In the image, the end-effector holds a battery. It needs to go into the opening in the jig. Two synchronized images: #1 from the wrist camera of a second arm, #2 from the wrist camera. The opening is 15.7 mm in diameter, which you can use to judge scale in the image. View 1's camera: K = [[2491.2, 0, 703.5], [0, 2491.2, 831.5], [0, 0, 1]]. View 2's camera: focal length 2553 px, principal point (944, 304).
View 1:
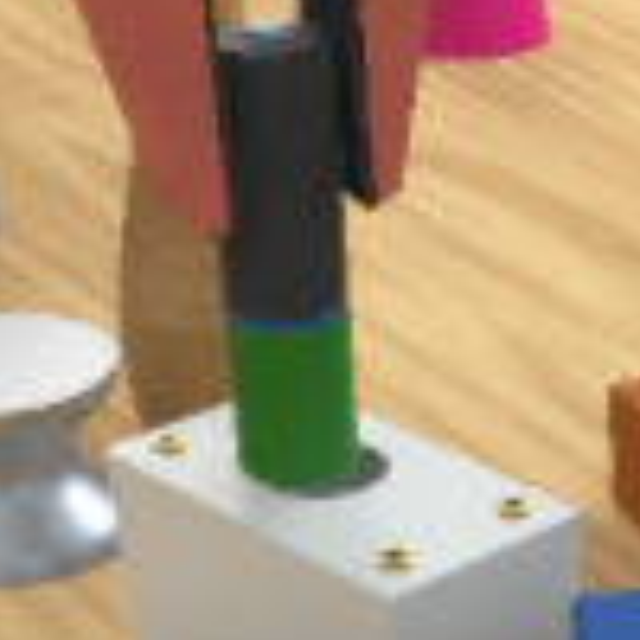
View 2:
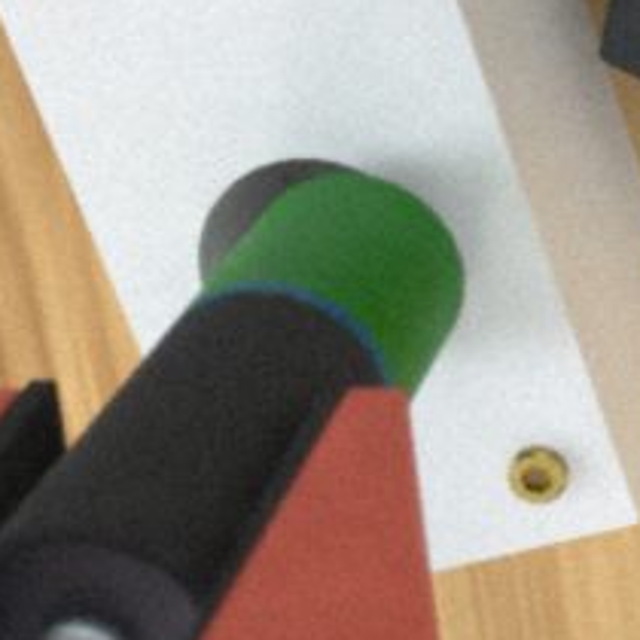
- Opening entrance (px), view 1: (324, 468)
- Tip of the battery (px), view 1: (298, 463)
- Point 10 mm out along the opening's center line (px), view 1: (316, 391)
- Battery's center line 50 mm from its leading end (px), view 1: (266, 36)
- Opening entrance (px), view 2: (315, 269)
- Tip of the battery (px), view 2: (358, 273)
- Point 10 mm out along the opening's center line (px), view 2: (277, 328)
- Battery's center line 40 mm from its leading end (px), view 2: (159, 562)
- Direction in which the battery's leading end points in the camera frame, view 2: [0.04, -0.38, 0.92]
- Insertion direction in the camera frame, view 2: [0.01, -0.38, 0.92]
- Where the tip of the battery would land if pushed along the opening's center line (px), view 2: (364, 263)
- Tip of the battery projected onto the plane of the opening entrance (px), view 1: (300, 476)

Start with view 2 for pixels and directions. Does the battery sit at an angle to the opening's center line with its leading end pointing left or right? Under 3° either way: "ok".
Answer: ok

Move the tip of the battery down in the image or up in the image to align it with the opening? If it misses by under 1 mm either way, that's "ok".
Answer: ok

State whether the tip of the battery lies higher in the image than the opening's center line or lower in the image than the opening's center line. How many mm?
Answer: Higher, 0.4 mm

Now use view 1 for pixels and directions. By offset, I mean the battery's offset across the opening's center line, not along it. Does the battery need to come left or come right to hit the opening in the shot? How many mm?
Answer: Right, 2.9 mm

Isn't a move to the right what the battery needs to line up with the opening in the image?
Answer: Yes

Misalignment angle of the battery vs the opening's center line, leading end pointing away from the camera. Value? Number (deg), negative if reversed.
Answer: -1
